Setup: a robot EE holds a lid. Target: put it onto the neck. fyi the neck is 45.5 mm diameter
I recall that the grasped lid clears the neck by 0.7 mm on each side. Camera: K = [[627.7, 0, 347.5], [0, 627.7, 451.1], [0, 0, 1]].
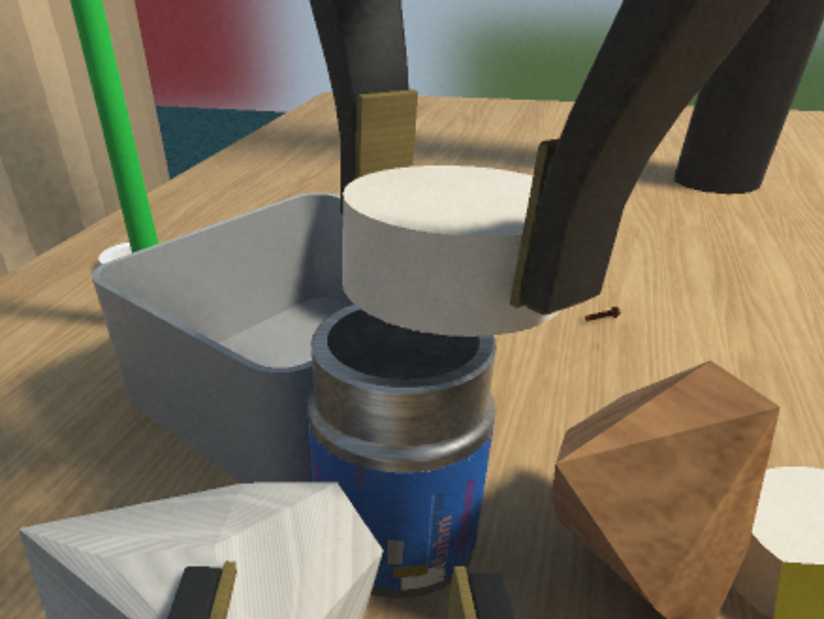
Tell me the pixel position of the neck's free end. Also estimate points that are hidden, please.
[402, 337]
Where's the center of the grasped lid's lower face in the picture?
[451, 285]
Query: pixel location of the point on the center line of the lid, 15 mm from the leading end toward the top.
[460, 218]
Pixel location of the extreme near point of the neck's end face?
[397, 387]
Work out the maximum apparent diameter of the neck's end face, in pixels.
178 px
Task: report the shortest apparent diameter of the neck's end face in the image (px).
90 px
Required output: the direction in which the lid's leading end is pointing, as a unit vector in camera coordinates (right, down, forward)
[-0.01, 0.79, 0.61]
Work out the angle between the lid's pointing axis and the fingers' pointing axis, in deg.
0.0 degrees
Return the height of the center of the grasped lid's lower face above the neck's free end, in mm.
15 mm
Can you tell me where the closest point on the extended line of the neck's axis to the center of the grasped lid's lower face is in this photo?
[404, 280]
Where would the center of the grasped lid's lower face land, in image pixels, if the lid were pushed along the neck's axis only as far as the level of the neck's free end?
[446, 344]
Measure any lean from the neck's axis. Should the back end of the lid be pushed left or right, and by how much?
Left, 2.0°
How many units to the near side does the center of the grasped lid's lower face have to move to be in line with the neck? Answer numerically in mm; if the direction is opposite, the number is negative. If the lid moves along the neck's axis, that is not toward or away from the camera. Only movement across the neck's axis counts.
-2
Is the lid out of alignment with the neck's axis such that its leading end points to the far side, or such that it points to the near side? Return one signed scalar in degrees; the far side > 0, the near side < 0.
-2.4
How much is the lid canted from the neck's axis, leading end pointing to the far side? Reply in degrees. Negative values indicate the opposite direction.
-2.4
